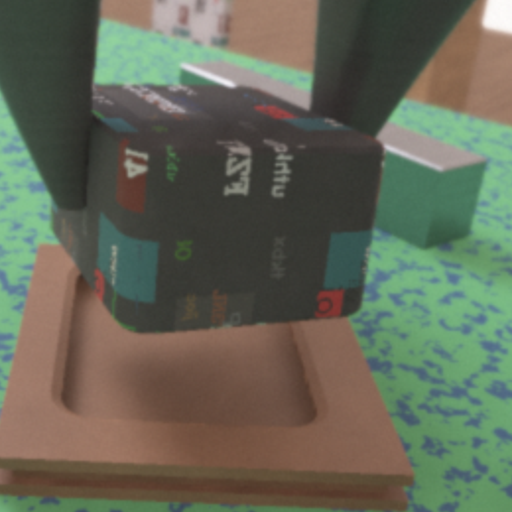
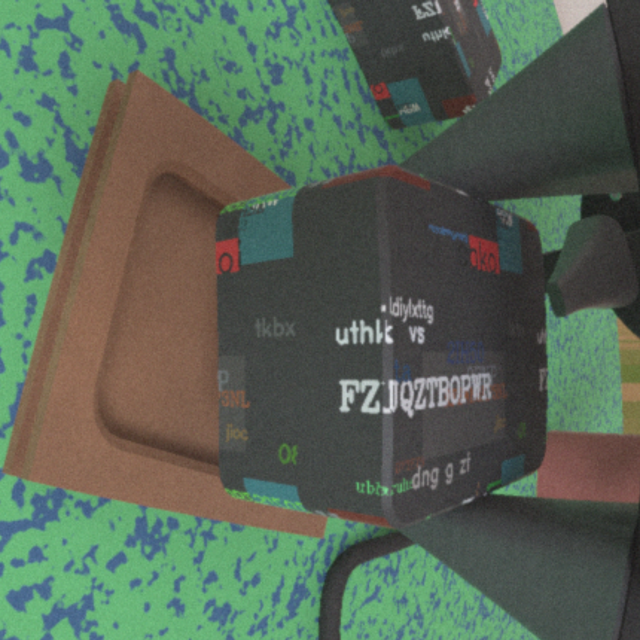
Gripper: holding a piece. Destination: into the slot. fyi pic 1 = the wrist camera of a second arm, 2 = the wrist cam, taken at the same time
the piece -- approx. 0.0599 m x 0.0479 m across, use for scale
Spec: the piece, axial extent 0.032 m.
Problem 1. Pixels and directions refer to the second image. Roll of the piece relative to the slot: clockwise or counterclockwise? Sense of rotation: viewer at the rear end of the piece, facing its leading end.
counterclockwise

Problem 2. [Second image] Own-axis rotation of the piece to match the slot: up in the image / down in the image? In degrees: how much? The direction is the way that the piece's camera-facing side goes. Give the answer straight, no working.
18 deg up

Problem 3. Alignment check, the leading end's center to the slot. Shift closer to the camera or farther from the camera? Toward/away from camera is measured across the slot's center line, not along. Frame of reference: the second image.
closer

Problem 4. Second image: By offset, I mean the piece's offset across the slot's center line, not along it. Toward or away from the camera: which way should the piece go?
Toward the camera

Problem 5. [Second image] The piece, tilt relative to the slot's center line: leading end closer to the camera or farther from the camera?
farther

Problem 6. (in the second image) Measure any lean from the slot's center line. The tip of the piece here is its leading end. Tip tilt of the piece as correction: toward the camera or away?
As correction, the tip should be tilted 6° toward the camera.

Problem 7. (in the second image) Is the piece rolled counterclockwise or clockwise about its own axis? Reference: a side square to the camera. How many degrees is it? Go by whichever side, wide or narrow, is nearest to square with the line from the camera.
1 deg clockwise

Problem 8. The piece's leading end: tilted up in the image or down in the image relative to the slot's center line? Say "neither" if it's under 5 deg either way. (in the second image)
neither

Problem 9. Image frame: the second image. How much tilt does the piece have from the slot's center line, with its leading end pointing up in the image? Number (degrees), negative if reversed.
-1

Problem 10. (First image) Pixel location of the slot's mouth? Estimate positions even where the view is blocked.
(184, 332)

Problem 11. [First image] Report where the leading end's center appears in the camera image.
(192, 266)

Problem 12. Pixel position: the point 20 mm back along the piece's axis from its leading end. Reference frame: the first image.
(200, 171)

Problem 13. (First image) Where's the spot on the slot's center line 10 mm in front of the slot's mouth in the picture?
(188, 292)

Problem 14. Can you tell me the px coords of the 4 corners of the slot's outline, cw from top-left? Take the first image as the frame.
(77, 262), (277, 274), (324, 424), (58, 411)

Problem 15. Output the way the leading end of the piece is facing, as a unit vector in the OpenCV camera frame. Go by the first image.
[-0.07, 0.94, 0.33]

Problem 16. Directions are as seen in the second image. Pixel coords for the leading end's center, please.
(332, 350)

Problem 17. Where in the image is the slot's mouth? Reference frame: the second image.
(242, 342)

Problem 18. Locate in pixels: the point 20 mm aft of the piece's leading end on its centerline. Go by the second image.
(424, 347)

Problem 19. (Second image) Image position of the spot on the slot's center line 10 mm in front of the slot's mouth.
(282, 341)

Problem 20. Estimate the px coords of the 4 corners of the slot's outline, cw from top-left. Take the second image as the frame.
(161, 158), (338, 282), (301, 488), (94, 429)

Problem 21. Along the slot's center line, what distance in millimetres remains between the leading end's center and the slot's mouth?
18.3 mm

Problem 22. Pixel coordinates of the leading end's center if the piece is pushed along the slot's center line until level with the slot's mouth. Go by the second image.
(255, 350)

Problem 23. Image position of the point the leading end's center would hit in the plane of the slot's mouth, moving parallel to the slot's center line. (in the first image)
(184, 343)

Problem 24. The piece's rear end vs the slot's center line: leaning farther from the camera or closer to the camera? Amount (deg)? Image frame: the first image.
6 deg farther

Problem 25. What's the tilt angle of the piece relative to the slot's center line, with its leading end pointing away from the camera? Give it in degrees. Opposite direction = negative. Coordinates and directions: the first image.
-6
